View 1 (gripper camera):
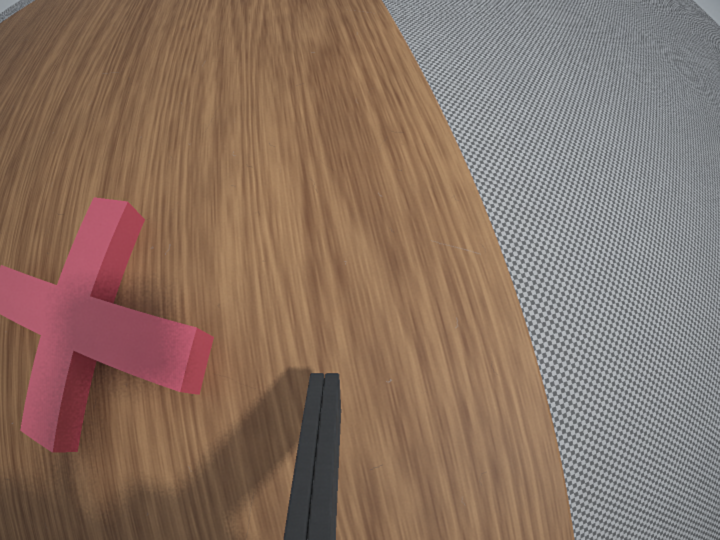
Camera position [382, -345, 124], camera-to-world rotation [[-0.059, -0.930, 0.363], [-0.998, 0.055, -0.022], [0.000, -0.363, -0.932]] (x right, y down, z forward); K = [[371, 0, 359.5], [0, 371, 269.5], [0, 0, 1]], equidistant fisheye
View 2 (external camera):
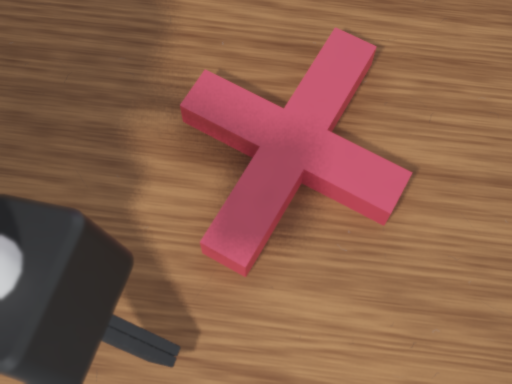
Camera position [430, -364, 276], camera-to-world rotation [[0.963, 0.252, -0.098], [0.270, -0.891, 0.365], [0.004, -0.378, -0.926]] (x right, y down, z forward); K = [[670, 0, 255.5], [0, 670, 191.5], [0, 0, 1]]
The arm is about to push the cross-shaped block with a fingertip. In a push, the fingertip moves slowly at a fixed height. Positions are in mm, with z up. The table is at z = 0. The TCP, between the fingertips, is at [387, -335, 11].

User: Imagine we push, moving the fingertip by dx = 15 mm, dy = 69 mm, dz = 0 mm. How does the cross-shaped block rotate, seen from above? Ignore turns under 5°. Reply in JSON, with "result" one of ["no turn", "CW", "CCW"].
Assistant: {"result": "no turn"}

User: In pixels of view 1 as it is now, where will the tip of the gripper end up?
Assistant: [131, 344]

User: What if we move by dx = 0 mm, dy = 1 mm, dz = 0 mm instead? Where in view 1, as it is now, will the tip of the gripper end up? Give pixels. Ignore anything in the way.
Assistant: [321, 391]

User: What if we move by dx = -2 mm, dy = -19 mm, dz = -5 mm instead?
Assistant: [387, 396]

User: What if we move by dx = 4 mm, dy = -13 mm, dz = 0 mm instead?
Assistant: [369, 374]

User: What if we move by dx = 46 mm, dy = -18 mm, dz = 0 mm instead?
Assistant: [375, 249]

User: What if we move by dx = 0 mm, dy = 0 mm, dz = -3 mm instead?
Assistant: [327, 391]

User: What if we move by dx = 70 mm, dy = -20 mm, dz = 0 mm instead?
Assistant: [375, 188]
